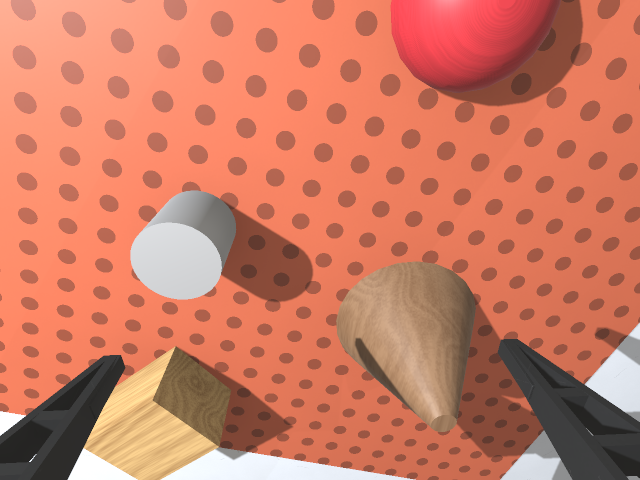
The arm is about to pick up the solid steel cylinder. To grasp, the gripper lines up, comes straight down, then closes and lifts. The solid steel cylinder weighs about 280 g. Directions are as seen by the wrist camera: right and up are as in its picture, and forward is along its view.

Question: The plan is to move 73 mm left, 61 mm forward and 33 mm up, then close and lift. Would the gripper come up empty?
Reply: No.

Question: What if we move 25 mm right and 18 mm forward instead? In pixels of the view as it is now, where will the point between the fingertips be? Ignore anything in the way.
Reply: (390, 336)

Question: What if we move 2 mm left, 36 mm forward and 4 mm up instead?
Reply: (311, 314)
